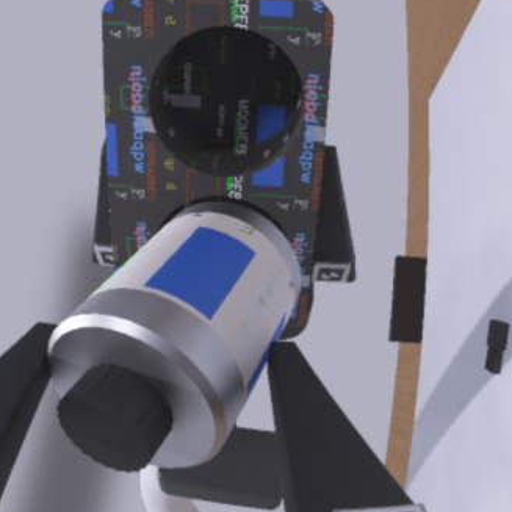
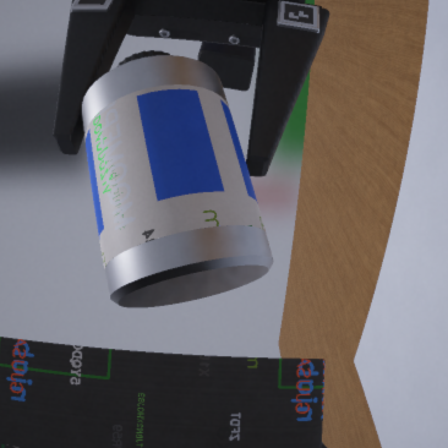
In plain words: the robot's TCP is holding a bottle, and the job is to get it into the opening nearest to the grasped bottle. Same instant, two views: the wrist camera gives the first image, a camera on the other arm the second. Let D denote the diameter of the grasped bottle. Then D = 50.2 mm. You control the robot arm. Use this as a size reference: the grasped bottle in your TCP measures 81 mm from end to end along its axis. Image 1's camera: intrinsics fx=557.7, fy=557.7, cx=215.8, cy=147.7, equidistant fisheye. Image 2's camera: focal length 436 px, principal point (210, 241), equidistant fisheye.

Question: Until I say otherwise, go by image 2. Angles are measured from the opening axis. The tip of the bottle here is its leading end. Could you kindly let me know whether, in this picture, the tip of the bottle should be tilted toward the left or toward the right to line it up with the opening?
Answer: The tip should be tilted toward the left.
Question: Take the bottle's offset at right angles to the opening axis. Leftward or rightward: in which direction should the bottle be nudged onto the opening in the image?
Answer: Leftward
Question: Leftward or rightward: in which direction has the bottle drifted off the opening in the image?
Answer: Rightward
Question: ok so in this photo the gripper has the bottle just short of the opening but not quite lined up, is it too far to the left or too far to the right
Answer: too far to the right
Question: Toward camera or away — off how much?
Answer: 10 mm away from the camera.
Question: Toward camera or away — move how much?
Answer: 10 mm toward the camera.
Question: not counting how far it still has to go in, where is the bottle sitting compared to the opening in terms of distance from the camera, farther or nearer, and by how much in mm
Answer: farther, 10 mm
